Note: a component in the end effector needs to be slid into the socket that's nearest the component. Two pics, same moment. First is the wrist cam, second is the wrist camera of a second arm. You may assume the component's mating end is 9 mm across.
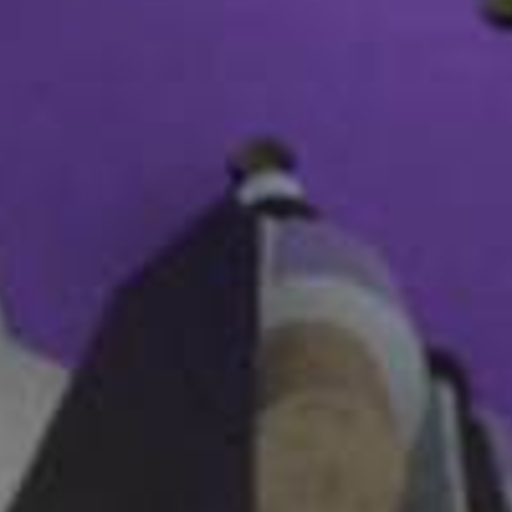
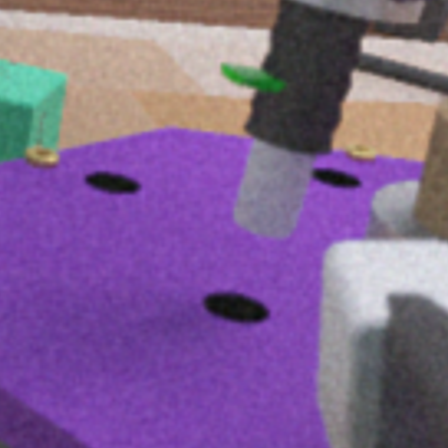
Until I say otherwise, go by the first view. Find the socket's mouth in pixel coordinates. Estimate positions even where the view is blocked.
(261, 167)
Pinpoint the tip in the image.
(270, 200)
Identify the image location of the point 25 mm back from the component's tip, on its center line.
(284, 288)
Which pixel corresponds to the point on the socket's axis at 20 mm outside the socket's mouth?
(259, 237)
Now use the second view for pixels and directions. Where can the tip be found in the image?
(262, 226)
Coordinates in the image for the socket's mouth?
(236, 307)
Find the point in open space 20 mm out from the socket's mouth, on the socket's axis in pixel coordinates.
(261, 179)
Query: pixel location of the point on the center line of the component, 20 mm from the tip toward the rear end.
(301, 93)
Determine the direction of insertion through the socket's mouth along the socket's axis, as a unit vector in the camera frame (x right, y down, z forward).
[-0.15, 0.93, 0.33]
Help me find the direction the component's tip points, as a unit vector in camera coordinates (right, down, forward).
[-0.24, 0.94, 0.26]
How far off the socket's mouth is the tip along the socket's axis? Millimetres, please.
13 mm
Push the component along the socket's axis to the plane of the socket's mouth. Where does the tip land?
(246, 306)
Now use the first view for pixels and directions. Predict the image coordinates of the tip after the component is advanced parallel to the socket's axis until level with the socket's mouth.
(270, 159)
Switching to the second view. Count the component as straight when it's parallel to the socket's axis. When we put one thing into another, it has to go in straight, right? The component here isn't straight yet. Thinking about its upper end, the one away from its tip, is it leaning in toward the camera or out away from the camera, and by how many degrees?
Out away from the camera, 5 degrees.
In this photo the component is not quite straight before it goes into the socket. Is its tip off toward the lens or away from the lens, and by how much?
Toward the lens, 5°
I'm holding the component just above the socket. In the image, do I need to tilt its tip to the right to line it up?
Yes
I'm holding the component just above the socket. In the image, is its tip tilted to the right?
No
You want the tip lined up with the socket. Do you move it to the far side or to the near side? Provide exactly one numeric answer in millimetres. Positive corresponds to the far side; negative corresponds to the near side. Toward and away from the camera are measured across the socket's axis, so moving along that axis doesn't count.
-1
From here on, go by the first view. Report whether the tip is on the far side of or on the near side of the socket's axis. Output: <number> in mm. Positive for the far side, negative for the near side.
-1
